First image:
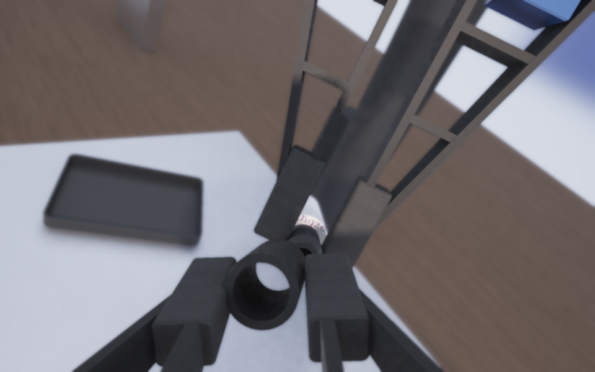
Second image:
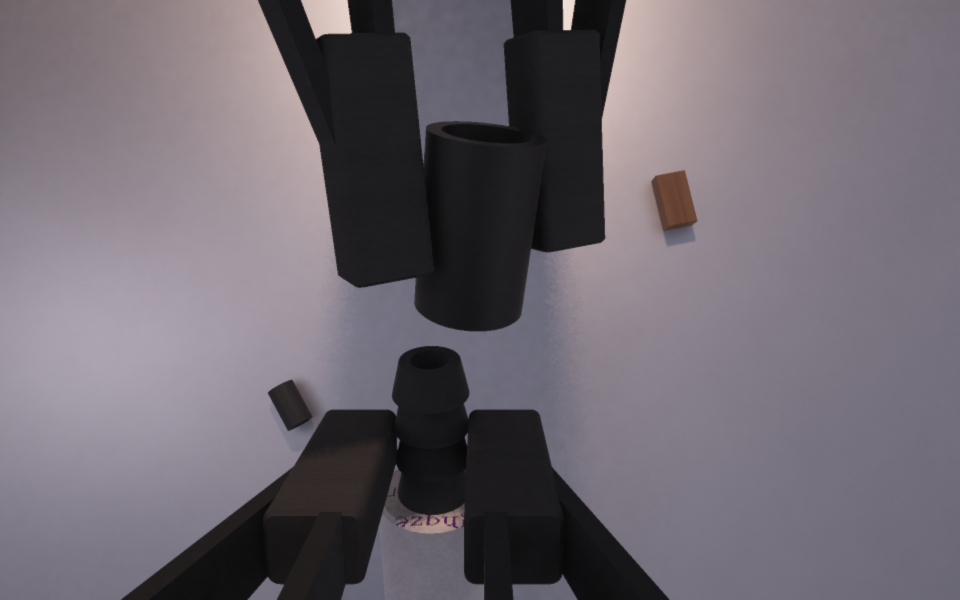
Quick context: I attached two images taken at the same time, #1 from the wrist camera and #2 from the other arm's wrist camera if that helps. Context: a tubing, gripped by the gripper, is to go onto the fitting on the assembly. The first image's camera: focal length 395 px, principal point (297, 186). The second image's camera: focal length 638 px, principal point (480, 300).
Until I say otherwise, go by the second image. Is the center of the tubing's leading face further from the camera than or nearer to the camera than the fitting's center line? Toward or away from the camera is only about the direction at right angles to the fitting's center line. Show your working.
The second image: leading end at (468, 306), fitting at (429, 359)
The first image: leading end at (277, 268), fitting at (302, 257)
Let g be the gap along the axis, d the offset away from the second image's camera, and s the offset to the right in the second image
s ≈ 5.9 mm
In the second image it looks 7.6 mm out along the axis: 0.89 g + 0.46 d - 0.02 s = 7.6
In the first image it looks 2.8 mm out along the axis: 0.25 g + 0.89 d - 0.37 s = 2.8
Solving: g = 6.8 mm, d = 3.7 mm
Answer: further
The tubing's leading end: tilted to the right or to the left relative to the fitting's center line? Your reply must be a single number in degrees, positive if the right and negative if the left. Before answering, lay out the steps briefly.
Leading end at (468, 306)
20 mm back along its center line: (482, 175)
If it were straight, that would be at (466, 173)
The difference has a component of 14.8 px to the right
At about 7.27 px/mm, that's 14.8 / 7.27 = 2.0 mm
Its back end leans asin(2.0 / 20) = 6° that way, so its leading end points to the left
Answer: -6
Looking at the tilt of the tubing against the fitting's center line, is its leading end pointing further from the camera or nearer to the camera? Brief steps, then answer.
If it were straight, the tubing would be seen about 67° from end-on
It's seen about 64° from end-on
Its back end leans 67 - 64 = 3° nearer to the camera, so its leading end points further from the camera
Answer: further
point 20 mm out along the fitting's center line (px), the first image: (302, 278)
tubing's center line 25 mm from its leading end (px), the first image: (261, 291)
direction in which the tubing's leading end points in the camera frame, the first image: [0.09, 0.01, 1.00]
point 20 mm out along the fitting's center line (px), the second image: (425, 229)
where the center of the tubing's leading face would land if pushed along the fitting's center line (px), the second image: (468, 347)
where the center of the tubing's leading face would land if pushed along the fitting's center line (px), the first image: (279, 261)
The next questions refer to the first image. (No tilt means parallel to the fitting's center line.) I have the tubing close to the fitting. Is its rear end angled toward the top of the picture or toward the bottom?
Top
